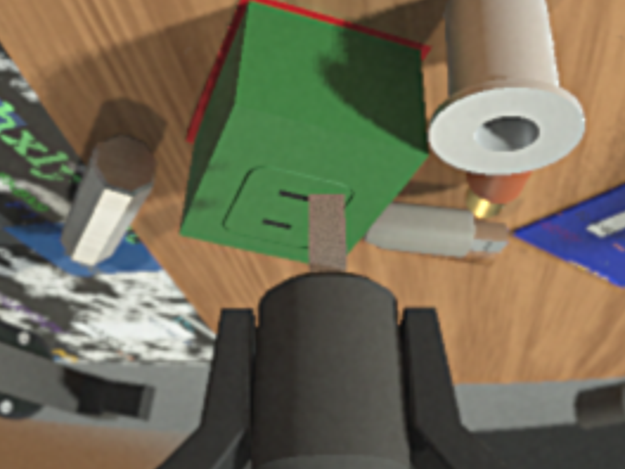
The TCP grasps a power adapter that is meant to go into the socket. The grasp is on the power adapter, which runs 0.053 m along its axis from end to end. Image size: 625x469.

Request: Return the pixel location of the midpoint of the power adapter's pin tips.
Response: (325, 216)
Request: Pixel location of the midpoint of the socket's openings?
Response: (285, 210)
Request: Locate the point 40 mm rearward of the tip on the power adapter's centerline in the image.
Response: (329, 415)
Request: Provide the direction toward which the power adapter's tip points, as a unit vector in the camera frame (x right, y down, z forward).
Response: [0.00, -0.67, 0.75]
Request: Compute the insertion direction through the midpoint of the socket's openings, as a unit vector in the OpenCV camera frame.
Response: [0.04, -0.73, 0.68]
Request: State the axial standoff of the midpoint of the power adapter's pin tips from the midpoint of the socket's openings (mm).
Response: 16.0 mm
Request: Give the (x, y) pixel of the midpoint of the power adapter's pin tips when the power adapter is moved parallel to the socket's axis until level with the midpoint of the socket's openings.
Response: (327, 149)
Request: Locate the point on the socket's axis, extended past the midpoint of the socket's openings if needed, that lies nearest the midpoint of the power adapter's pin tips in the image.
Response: (280, 273)
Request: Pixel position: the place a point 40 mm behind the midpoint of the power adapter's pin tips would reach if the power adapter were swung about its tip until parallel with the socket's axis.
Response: (317, 423)
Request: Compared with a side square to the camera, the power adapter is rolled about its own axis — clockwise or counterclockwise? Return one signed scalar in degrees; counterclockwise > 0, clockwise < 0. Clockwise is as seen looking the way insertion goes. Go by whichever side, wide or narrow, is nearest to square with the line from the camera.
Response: -1.9
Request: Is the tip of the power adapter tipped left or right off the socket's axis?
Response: Left
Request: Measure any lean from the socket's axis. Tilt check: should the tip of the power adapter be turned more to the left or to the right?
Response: right
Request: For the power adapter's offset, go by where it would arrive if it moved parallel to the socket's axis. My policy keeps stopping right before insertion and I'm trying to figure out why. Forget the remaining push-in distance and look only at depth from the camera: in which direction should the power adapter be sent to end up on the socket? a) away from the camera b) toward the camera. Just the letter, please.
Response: a
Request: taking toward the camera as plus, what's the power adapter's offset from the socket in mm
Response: +23.4 mm
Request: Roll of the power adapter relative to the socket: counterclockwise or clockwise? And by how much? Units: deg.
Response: Counterclockwise, 19.6°
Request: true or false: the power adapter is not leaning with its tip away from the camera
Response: false
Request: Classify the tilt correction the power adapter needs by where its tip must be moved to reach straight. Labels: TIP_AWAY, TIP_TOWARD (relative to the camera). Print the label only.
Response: TIP_TOWARD
